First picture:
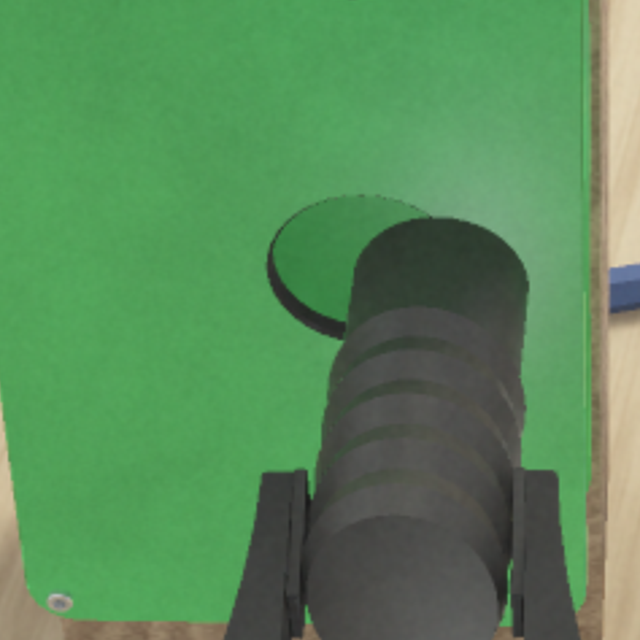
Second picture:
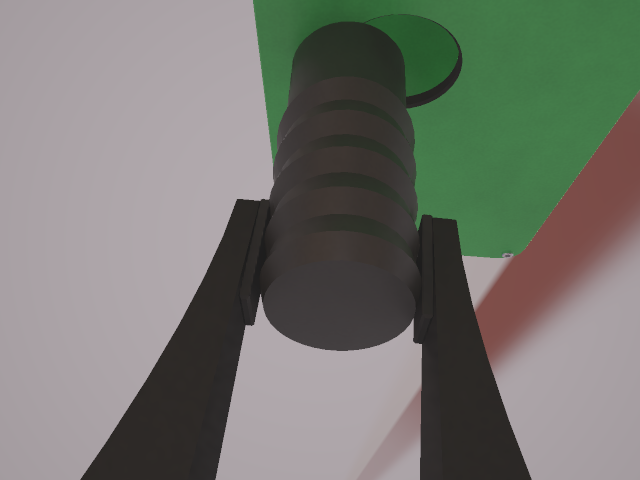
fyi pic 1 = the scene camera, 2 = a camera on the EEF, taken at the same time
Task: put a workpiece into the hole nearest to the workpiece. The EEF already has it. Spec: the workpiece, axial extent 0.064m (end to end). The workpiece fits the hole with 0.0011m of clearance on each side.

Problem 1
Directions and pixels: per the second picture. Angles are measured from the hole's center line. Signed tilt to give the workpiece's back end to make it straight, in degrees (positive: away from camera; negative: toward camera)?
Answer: +4°

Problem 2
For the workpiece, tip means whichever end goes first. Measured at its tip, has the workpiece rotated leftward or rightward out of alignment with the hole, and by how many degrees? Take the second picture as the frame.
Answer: Leftward, 2°
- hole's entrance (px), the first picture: (366, 270)
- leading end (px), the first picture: (442, 276)
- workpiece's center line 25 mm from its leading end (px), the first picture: (427, 397)
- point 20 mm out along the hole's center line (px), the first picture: (356, 360)
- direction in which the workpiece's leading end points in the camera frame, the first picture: [0.04, -0.69, 0.73]
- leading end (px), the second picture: (348, 66)
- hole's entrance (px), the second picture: (397, 66)
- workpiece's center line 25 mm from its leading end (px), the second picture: (345, 146)
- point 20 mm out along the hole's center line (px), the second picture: (395, 132)
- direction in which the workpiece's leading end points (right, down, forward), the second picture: [0.05, -0.85, 0.53]
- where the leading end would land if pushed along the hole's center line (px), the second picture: (348, 63)
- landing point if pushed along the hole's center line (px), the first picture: (442, 271)

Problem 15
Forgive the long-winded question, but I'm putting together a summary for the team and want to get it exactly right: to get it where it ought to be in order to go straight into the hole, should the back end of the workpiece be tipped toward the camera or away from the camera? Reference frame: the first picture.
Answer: Toward

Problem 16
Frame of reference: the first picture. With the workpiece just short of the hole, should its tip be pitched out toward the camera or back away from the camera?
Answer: Back away from the camera
